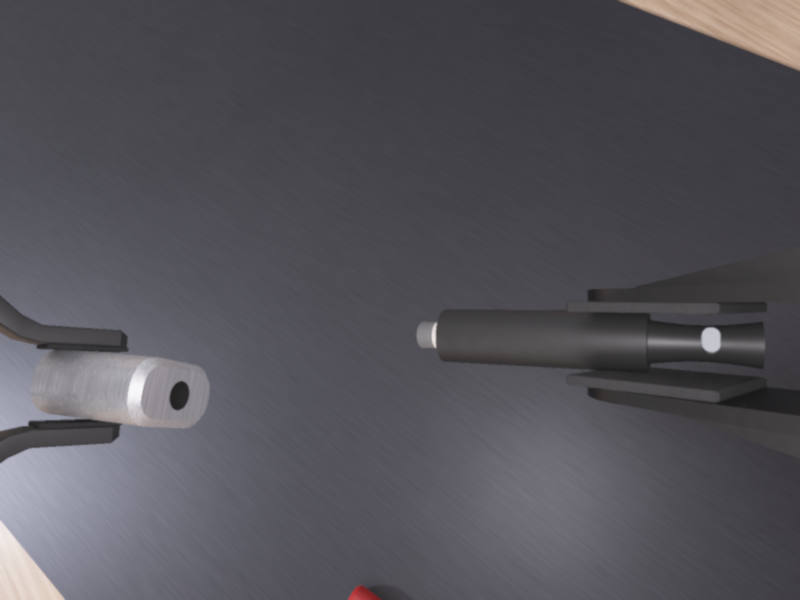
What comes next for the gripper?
Tilt the held component's tail end 9.2 degrees away from the viewer, pivoting on its leading end. Shift the held component 18 mm toward the bottom of the picture and 12 mm toward the viewer. Then guide it straight in.
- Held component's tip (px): (422, 334)
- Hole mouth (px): (179, 395)
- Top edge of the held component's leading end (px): (423, 321)
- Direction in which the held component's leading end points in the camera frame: [-0.89, 0.00, 0.47]
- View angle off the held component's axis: 64.6 degrees
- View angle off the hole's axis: 51.2 degrees
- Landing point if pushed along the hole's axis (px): (222, 322)
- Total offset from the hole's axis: 22 mm
